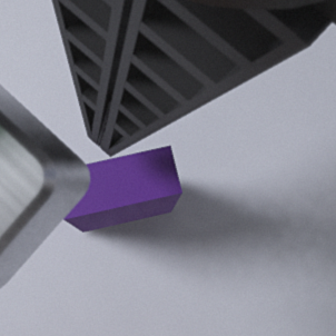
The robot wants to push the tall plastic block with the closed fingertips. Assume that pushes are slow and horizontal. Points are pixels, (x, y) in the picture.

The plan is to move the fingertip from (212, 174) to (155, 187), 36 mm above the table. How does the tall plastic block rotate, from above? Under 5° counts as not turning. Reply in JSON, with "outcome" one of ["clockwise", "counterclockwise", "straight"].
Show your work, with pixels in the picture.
In the picture, it goes mostly left.
The center of mass is at (120, 194).
The push's line passes through the center of mass.
Pushing left, through the center of mass, slides it with almost no turn.
Answer: {"outcome": "straight"}
